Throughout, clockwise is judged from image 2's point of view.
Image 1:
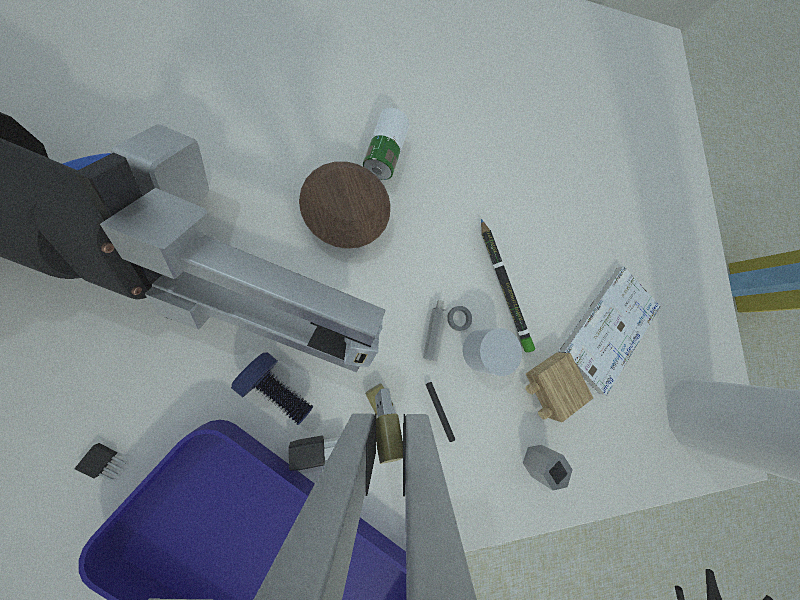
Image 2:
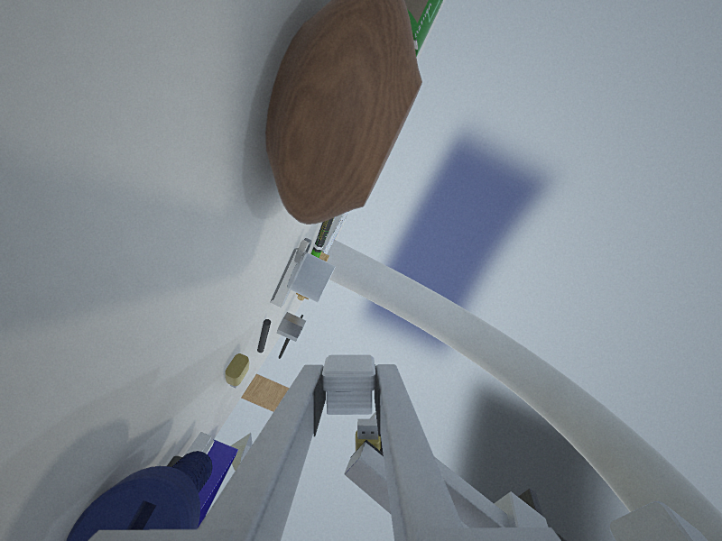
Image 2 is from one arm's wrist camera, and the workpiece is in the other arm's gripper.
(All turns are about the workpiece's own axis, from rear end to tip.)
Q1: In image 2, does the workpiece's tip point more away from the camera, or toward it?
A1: toward
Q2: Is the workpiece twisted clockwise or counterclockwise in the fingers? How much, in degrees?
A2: 17 degrees counterclockwise
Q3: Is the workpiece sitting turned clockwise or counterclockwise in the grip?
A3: counterclockwise
